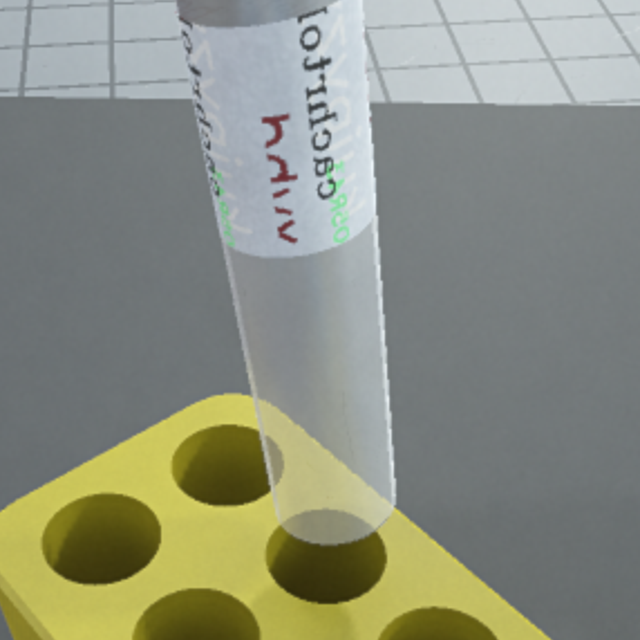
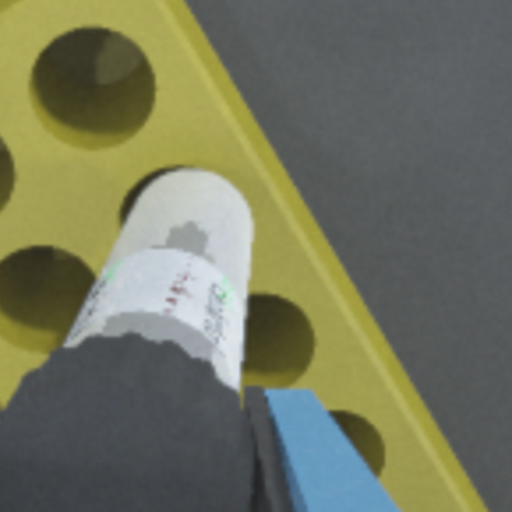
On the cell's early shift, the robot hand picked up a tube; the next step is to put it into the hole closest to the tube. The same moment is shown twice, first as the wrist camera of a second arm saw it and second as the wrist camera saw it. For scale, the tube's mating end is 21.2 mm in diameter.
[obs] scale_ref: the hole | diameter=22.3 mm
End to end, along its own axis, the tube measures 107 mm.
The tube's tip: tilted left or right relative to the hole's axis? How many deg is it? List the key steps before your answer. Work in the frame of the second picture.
Tip at [191, 227]
50 mm back along its center line: [166, 317]
If it were straight, that would be at [212, 355]
The difference has a component of 40.4 px left
At about 7.33 px/mm, that's 40.4 / 7.33 = 5.5 mm
Its rear end leans asin(5.5 / 50) = 6° that way, so its tip points right
Final answer: Right, 6 degrees
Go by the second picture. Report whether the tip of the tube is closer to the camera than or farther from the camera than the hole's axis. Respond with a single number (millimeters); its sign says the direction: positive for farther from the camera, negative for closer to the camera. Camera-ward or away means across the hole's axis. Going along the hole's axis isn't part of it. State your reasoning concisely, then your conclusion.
The second picture: tip at [191, 227], hole at [178, 223]
The first picture: tip at [335, 505], hole at [325, 554]
Let g be the gap along the axis, d the offset away from the second picture's camera, and s the offset to the right in the second picture
s ≈ 2.2 mm
In the second picture it looks 1.1 mm out along the axis: 0.35 g + 0.94 d - 0.01 s = 1.1
In the first picture it looks 8.8 mm out along the axis: 0.63 g - 0.72 d + 0.28 s = 8.8
Solving: g = 10.1 mm, d = -2.6 mm
Final answer: -2.6
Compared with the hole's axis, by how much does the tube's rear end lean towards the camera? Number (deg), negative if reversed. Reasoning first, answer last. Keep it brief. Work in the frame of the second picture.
Tip at [191, 227]
50 mm back along its center line: [166, 317]
If it were straight, that would be at [212, 355]
The difference has a component of 42.1 px closer to the camera
At about 6.56 px/mm, that's 42.1 / 6.56 = 6.4 mm
Its rear end leans asin(6.4 / 50) = 7° that way, so its tip points farther from the camera
Final answer: 7
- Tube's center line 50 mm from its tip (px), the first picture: [299, 237]
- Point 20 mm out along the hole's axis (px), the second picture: [184, 264]
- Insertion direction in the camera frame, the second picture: [-0.02, -0.38, 0.92]
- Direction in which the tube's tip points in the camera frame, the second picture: [0.11, -0.27, 0.96]
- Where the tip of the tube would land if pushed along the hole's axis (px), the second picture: [188, 208]
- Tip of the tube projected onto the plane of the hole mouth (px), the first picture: [332, 541]
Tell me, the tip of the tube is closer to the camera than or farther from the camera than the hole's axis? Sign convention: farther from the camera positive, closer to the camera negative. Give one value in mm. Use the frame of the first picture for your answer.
3.2
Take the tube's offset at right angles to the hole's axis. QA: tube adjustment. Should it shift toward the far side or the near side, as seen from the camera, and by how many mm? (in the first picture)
Near side, 3.2 mm
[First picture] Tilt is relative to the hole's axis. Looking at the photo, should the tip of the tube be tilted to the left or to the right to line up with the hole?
To the left.
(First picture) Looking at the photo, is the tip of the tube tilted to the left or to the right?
To the right.
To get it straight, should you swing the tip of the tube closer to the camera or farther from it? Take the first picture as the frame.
farther
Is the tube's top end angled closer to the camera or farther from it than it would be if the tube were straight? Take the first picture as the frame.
It's angled farther from the camera.
